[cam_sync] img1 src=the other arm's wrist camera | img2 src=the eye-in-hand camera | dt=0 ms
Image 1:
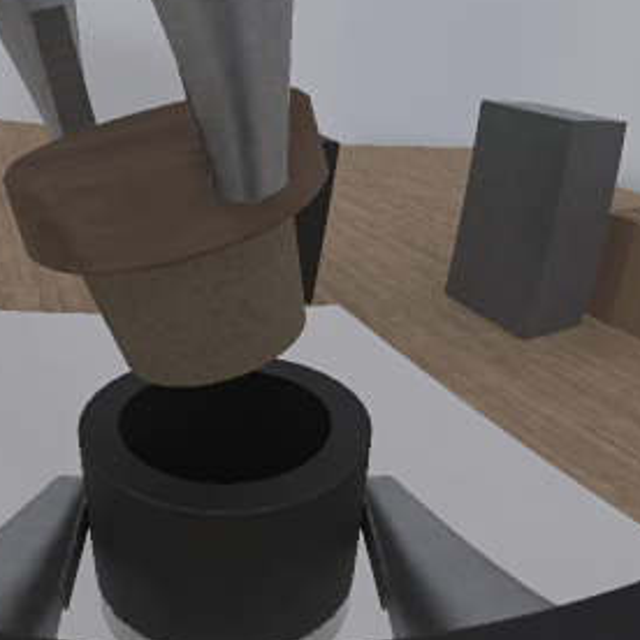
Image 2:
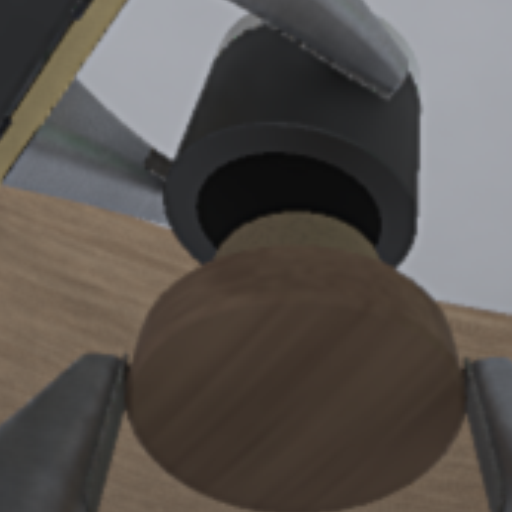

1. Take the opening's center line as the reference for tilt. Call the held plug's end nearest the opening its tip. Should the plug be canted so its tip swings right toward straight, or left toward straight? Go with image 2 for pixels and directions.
Right
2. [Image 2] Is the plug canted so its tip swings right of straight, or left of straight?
Left
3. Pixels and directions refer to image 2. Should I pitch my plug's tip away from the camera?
No.
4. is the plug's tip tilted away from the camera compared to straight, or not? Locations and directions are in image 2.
yes
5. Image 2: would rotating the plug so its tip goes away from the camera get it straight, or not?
no
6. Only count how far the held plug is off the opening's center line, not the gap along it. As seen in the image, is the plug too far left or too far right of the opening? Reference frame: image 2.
Too far right
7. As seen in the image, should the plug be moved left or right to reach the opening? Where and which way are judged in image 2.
Left
